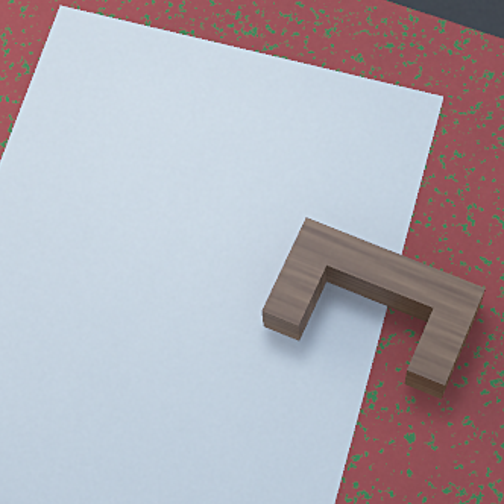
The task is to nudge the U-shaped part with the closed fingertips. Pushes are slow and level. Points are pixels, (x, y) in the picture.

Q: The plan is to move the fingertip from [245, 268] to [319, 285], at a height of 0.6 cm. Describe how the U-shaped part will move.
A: It slides along with almost no turn.
